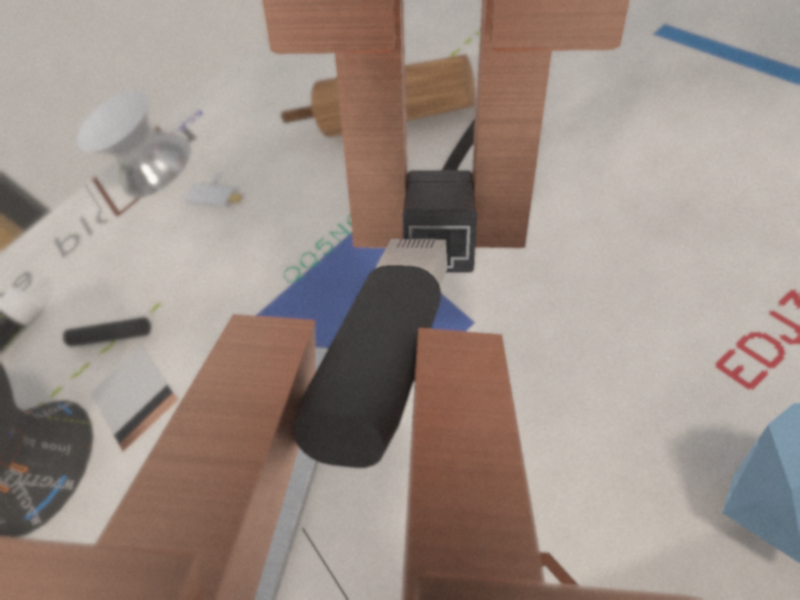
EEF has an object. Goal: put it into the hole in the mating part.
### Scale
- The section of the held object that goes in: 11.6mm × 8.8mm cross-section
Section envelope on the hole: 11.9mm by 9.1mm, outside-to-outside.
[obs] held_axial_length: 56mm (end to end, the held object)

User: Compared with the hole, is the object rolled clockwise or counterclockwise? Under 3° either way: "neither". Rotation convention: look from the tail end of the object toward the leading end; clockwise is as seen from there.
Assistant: counterclockwise
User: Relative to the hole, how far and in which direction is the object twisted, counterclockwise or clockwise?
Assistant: It's twisted 4.6° counterclockwise.
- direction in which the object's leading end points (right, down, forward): [0.23, -0.55, 0.80]
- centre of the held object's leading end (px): (419, 252)
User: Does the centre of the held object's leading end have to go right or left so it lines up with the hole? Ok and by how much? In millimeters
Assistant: right, 4 mm
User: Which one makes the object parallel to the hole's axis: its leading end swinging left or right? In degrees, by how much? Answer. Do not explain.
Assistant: left, 10.1°
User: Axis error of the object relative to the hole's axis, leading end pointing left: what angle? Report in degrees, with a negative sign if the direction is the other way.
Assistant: -10.1
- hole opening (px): (439, 242)
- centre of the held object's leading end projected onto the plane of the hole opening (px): (419, 244)
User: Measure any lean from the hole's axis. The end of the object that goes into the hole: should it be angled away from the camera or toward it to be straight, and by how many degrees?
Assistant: Away from the camera, 1.8°
